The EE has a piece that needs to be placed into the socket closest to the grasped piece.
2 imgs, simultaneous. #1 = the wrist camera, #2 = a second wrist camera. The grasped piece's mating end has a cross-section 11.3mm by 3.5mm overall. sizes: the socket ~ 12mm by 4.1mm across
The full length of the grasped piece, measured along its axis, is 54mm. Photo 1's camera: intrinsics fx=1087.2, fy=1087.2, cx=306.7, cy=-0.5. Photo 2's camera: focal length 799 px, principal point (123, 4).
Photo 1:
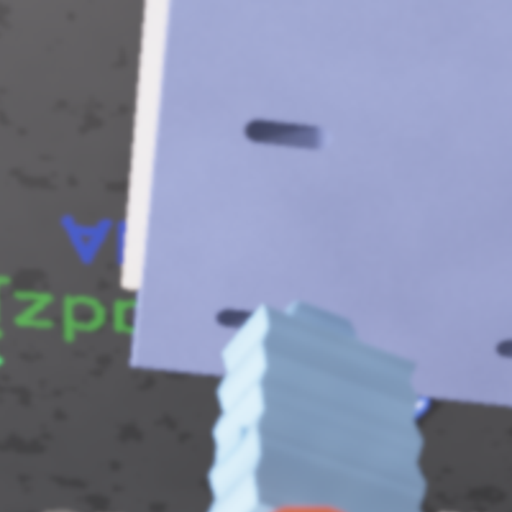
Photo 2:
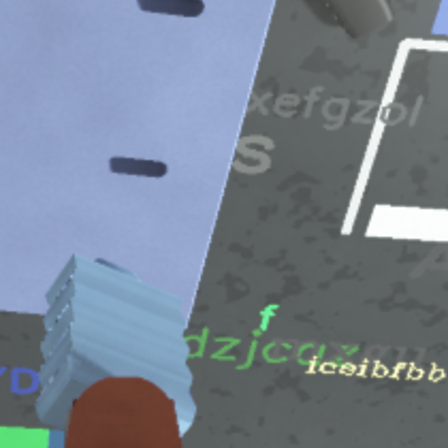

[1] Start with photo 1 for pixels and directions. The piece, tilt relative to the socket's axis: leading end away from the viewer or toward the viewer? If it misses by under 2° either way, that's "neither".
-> Toward

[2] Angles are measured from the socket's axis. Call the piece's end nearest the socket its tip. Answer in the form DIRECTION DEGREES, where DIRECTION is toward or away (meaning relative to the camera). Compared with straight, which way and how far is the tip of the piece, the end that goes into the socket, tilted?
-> toward 4

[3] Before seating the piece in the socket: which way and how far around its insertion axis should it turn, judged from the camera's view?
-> counterclockwise 21°

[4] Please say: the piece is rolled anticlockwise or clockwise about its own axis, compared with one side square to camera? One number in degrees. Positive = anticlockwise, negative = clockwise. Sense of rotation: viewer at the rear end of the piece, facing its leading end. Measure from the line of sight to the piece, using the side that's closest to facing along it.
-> -29

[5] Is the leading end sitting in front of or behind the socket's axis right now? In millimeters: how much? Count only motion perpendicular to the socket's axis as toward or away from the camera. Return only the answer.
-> Behind, 3.2 mm

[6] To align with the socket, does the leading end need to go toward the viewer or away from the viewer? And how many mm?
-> Toward, 3.2 mm
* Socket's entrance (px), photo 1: (287, 134)
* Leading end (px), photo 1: (320, 315)
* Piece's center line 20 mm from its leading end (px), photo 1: (318, 479)
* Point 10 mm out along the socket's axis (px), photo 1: (286, 183)
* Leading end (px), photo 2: (114, 270)
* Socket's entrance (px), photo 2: (137, 167)
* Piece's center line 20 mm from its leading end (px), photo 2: (115, 375)
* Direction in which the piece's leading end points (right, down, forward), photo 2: [-0.02, -0.42, 0.91]
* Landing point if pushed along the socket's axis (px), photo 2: (115, 154)
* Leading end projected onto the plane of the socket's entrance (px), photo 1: (319, 153)

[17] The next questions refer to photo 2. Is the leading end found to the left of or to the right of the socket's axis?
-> Left

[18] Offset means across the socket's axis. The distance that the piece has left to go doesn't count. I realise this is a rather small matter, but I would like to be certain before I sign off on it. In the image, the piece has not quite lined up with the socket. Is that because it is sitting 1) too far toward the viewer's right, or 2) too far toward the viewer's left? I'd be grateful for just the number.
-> 2
